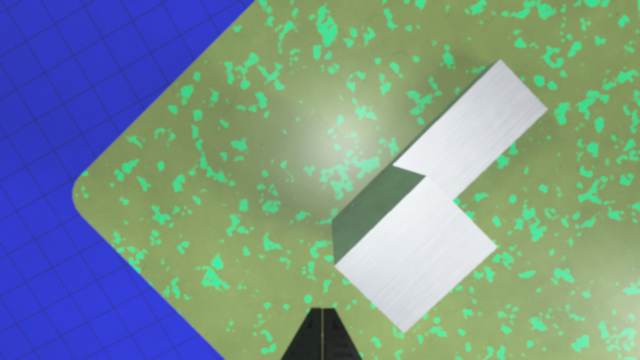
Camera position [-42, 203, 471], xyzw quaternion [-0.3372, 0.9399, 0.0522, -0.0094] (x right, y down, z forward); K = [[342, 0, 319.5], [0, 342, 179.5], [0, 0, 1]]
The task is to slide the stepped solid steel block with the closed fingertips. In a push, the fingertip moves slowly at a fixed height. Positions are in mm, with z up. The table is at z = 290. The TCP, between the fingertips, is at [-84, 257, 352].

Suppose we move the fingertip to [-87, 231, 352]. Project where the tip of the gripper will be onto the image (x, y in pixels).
[374, 282]

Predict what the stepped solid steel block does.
It slides along with almost no turn.

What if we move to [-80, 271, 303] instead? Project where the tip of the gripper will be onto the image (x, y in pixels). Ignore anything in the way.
[300, 293]

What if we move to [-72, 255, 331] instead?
[304, 282]

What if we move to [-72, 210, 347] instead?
[378, 211]
